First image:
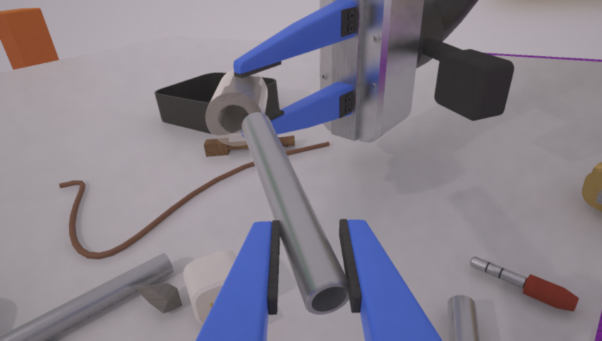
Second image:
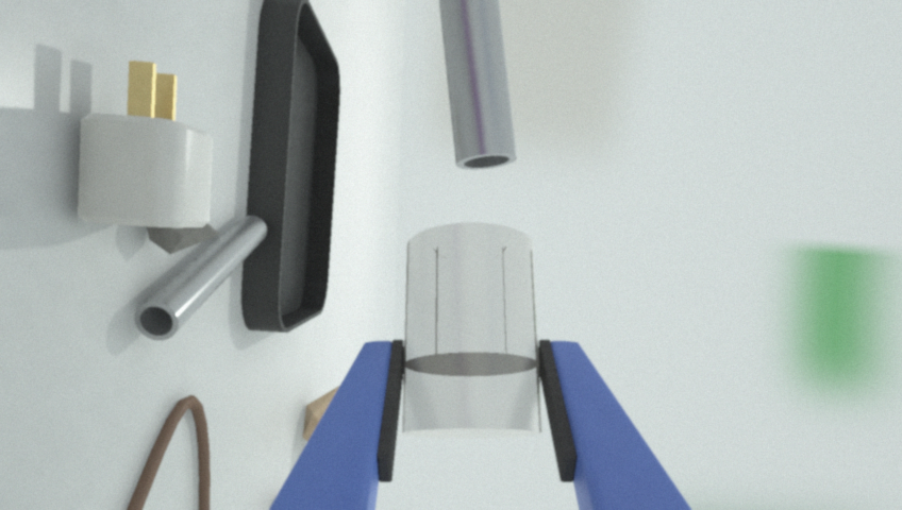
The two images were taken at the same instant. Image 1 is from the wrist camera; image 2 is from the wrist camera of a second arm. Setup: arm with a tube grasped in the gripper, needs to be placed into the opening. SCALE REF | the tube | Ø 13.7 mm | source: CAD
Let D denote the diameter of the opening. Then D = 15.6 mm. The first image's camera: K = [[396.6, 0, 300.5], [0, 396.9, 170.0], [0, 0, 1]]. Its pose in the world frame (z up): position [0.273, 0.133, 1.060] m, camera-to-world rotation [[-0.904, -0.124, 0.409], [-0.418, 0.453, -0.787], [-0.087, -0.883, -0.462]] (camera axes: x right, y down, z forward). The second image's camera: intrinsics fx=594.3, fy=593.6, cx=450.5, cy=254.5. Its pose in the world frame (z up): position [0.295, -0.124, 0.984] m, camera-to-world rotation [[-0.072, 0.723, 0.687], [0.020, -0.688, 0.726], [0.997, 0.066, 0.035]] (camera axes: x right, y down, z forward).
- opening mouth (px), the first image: (234, 120)
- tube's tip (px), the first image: (256, 125)
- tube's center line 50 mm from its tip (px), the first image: (283, 189)
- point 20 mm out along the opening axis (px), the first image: (229, 137)
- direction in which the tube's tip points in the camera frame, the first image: [-0.29, -0.56, 0.78]
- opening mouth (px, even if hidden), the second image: (469, 247)
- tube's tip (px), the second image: (486, 161)
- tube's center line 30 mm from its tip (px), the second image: (472, 33)
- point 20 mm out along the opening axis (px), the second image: (468, 171)
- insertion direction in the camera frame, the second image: [0.00, 0.94, -0.35]
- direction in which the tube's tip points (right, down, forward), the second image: [0.10, 0.99, -0.09]
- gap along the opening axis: 15.7 mm
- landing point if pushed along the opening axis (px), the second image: (488, 226)
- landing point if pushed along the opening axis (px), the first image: (258, 112)
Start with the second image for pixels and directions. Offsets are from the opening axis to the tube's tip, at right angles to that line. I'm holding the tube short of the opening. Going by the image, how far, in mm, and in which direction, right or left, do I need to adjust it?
4.2 mm, left
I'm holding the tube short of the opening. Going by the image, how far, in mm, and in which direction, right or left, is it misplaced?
4.2 mm, right
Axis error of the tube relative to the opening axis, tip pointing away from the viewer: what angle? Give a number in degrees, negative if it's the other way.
16
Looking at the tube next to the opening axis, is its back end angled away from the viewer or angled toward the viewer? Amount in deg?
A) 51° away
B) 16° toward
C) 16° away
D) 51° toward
B
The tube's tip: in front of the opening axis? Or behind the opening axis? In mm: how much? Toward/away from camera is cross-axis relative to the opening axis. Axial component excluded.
in front, 12.3 mm
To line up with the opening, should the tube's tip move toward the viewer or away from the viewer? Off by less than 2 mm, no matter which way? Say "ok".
away
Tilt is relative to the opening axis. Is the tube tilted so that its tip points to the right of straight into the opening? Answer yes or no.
yes
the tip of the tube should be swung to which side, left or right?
left
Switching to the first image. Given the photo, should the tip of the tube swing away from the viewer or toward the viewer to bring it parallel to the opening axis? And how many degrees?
away, 1°
